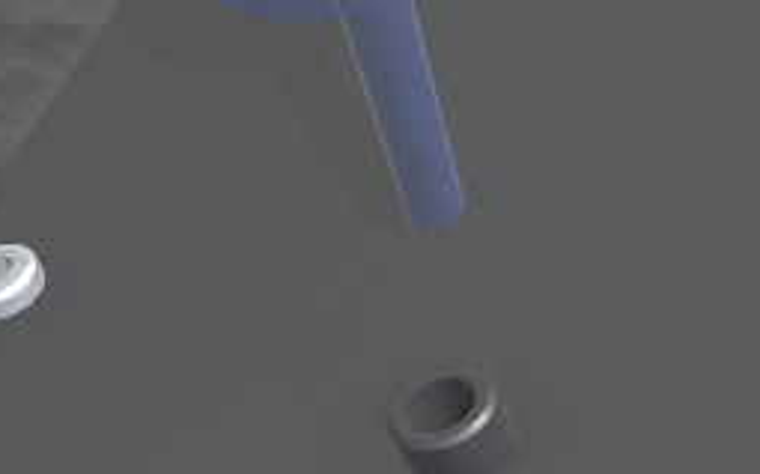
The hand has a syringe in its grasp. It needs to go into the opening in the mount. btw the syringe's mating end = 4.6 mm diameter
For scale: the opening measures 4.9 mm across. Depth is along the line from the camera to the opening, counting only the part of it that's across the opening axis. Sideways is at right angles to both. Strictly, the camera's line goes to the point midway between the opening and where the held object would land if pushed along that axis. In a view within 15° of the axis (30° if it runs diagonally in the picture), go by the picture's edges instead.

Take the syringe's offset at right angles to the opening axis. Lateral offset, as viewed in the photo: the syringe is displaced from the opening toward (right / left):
Right
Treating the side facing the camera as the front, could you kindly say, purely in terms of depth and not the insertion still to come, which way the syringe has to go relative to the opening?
Toward the front
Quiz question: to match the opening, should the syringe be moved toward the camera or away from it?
Toward it
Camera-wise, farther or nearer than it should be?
Farther
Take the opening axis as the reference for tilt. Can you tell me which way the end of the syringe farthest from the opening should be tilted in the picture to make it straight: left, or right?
Left
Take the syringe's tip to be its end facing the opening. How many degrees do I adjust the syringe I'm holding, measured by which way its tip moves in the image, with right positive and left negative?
6.7°
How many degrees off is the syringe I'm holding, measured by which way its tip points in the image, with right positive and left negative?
-6.7°
